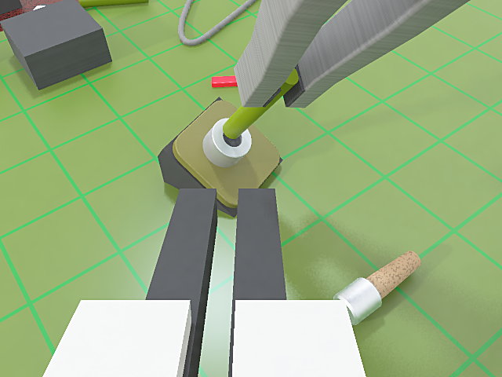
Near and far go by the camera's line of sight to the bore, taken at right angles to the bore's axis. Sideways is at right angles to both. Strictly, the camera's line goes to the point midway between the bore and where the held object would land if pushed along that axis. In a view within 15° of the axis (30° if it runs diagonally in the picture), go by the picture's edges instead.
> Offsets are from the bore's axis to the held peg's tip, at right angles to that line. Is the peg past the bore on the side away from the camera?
Yes

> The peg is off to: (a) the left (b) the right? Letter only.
a
